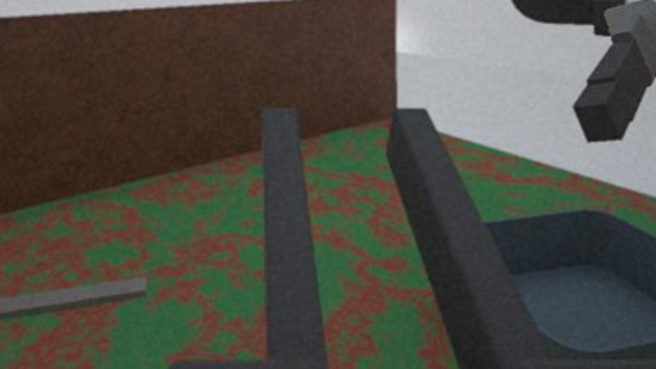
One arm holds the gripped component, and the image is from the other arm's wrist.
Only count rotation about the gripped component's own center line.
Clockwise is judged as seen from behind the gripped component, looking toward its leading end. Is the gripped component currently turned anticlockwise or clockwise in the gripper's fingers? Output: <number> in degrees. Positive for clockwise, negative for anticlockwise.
19
